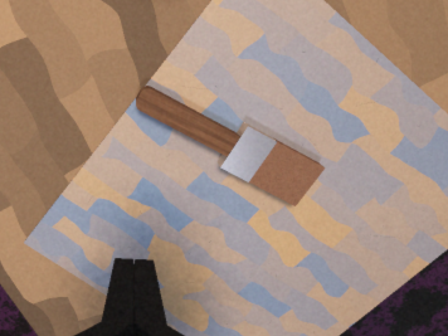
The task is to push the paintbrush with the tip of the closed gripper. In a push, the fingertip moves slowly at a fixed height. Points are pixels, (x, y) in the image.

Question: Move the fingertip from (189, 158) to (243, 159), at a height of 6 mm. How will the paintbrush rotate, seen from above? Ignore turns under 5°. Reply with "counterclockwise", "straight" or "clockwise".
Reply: counterclockwise
